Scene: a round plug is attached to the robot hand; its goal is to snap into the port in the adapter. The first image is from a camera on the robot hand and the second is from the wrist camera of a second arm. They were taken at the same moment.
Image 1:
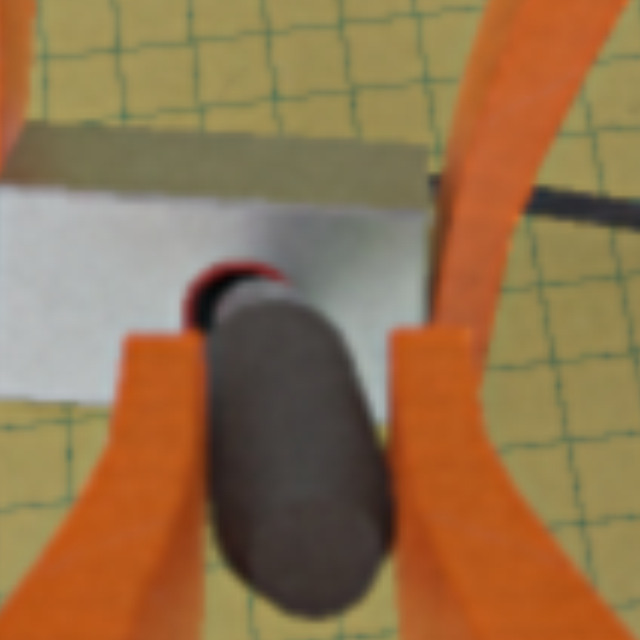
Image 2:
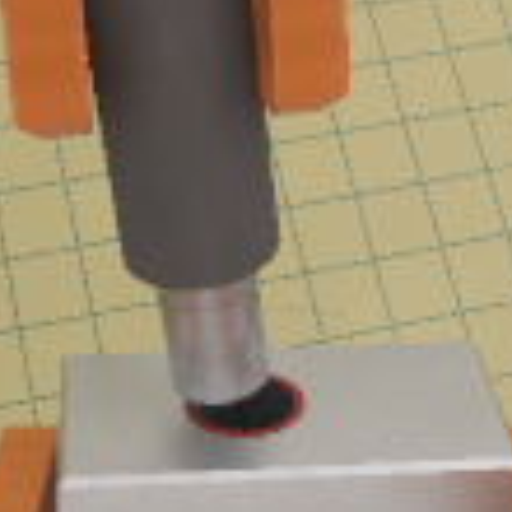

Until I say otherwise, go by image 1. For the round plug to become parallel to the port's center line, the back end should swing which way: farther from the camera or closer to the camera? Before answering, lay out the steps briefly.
Leading end at (261, 322)
30 mm back along its center line: (292, 453)
If it were straight, that would be at (236, 480)
The difference has a component of 34.1 px closer to the camera
At about 12.86 px/mm, that's 34.1 / 12.86 = 2.7 mm
Its back end leans asin(2.7 / 30) = 5° that way, so its leading end points farther from the camera
Answer: Farther

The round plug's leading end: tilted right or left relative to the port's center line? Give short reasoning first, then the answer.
Leading end at (261, 322)
30 mm back along its center line: (292, 453)
If it were straight, that would be at (236, 480)
The difference has a component of 50.2 px right
At about 14.03 px/mm, that's 50.2 / 14.03 = 3.6 mm
Its back end leans asin(3.6 / 30) = 7° that way, so its leading end points left
Answer: Left
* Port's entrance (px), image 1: (240, 316)
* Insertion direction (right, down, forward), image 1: [0.05, -0.21, 0.98]
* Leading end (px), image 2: (222, 385)
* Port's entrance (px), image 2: (244, 403)
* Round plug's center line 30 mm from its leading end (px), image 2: (175, 69)
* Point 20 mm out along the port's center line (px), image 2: (246, 191)
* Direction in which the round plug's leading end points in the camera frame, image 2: [0.10, 0.88, 0.46]
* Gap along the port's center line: 2.2 mm
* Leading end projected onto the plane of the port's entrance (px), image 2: (222, 406)
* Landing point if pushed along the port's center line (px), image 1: (263, 312)

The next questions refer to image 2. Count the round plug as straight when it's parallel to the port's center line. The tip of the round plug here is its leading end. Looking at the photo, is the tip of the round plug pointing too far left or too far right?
It's pointing too far right.
